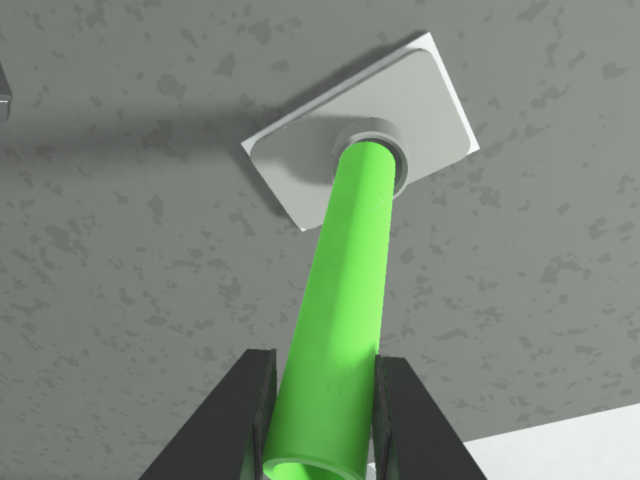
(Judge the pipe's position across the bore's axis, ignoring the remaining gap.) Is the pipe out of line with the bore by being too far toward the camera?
Yes

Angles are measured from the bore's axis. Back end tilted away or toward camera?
away

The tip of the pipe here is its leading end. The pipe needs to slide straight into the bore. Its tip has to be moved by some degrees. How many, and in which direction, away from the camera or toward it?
11 degrees, away from the camera.

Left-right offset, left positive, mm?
1 mm

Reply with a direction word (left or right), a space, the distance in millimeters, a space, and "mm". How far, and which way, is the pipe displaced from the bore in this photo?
left 1 mm

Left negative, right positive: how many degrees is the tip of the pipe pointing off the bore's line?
5°

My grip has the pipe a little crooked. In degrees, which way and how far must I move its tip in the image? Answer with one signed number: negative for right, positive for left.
5°
